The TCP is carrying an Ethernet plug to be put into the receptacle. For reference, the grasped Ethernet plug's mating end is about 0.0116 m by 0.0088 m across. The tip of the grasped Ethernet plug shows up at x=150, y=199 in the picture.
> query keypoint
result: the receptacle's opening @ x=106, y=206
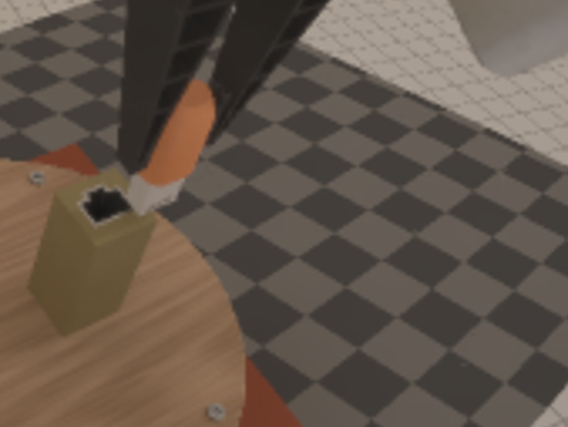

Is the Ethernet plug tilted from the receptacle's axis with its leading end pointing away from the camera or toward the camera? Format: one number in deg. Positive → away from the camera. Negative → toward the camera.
4
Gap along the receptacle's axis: 4.5 mm
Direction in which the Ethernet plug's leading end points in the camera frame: [-0.16, 0.64, 0.75]

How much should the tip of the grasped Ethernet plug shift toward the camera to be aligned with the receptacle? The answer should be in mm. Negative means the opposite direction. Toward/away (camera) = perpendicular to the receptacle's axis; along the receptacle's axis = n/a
3.5
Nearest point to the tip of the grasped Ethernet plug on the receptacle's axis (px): x=110, y=195

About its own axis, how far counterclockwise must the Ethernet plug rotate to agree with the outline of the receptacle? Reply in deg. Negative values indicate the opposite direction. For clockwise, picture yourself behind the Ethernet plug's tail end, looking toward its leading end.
2
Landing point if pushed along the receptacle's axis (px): x=145, y=210
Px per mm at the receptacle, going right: 3.8
